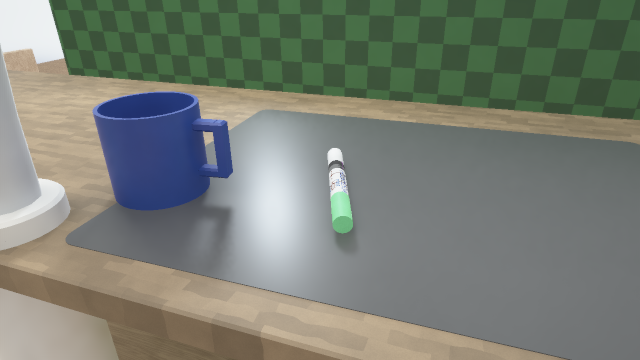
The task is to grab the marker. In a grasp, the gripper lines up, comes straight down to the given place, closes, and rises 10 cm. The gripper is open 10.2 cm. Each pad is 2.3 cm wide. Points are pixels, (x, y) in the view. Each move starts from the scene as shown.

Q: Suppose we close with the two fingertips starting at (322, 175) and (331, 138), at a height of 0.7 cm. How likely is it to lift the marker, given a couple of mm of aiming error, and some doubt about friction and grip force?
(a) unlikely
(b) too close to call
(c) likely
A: a

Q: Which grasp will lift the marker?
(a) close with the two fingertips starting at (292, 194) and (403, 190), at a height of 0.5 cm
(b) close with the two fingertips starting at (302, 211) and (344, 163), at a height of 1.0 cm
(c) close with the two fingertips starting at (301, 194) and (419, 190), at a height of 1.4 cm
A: (a)

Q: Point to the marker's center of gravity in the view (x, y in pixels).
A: (338, 184)

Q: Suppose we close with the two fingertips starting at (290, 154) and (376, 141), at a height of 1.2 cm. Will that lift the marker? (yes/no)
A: no

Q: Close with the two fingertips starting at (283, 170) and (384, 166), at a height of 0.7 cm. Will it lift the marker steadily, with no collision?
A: Yes.

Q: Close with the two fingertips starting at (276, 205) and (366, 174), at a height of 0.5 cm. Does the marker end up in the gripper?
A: Yes

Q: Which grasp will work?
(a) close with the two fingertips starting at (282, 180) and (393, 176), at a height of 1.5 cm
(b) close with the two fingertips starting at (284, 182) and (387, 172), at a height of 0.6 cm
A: (b)
